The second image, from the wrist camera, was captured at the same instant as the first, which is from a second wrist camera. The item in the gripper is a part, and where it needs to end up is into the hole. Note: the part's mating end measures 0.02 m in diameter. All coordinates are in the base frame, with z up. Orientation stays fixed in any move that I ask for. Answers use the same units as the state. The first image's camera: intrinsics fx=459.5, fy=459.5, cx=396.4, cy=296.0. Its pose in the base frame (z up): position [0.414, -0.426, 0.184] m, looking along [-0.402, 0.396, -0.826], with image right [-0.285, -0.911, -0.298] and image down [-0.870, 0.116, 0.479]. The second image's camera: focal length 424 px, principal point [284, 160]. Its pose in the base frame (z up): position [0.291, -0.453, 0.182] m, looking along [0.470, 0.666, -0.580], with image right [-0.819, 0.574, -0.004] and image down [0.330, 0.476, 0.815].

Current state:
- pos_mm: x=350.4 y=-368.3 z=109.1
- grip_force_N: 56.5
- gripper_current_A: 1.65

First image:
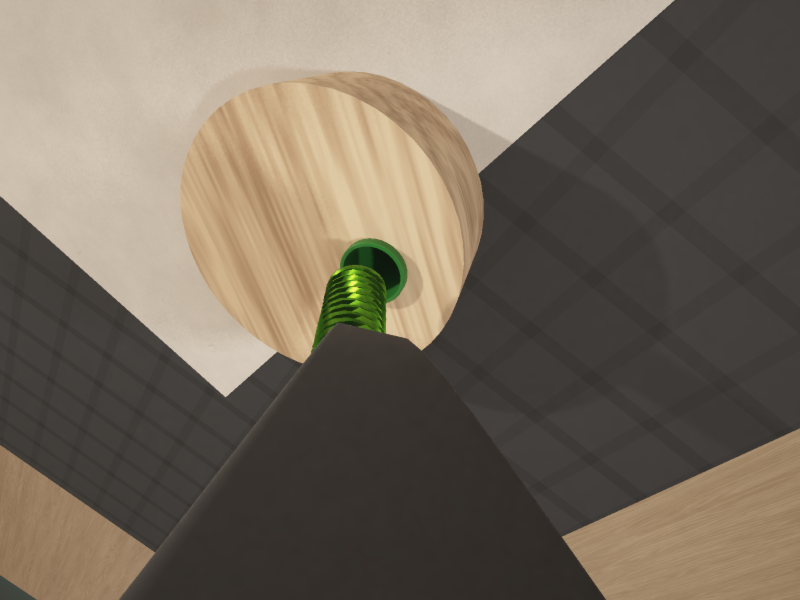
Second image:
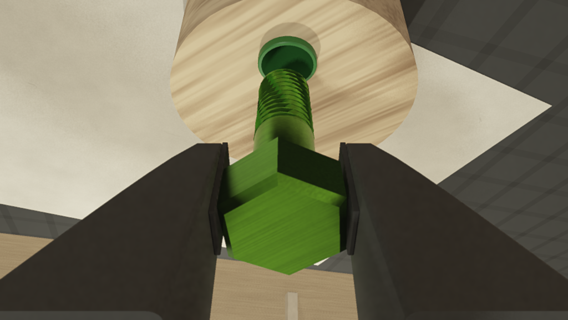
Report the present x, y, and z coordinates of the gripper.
x=350.4 y=-368.3 z=109.1
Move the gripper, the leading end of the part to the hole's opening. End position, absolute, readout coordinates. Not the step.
x=349.1 y=-367.9 z=95.5
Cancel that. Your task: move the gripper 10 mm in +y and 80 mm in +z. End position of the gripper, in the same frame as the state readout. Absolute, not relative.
x=350.4 y=-358.3 z=189.1
